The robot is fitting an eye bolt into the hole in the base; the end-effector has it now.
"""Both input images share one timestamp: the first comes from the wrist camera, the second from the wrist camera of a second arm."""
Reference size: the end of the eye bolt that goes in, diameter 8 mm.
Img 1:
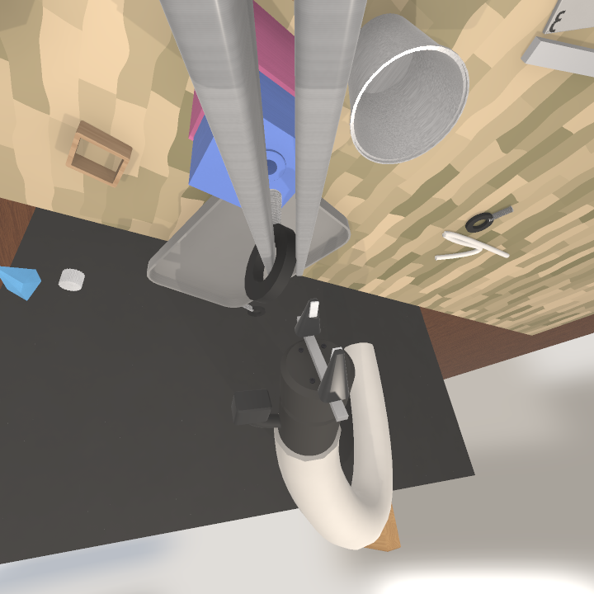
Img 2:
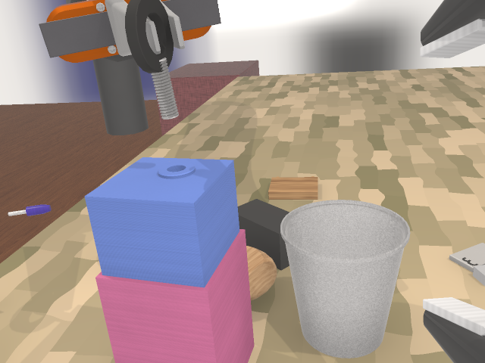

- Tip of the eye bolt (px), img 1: (272, 195)
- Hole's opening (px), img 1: (268, 167)
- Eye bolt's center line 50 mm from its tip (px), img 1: (267, 297)
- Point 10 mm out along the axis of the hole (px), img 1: (269, 181)
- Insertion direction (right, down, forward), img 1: [-0.10, -0.87, 0.49]
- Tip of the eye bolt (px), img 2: (170, 116)
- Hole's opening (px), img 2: (176, 168)
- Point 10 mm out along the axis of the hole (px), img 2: (173, 147)
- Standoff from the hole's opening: 23 mm
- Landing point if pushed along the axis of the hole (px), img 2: (177, 165)
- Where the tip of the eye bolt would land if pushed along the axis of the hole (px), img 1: (269, 160)
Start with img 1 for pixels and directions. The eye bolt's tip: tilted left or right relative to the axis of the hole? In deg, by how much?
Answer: Right, 6 deg
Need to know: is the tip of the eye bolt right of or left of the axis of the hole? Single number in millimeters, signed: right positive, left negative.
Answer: 1
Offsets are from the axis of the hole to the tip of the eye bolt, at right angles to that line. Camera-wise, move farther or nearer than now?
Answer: Farther
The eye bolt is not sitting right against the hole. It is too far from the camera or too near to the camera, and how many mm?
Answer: Too near to the camera, by 4 mm.
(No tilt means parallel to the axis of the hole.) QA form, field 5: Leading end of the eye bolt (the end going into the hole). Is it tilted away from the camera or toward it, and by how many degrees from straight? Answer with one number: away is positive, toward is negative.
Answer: -2°
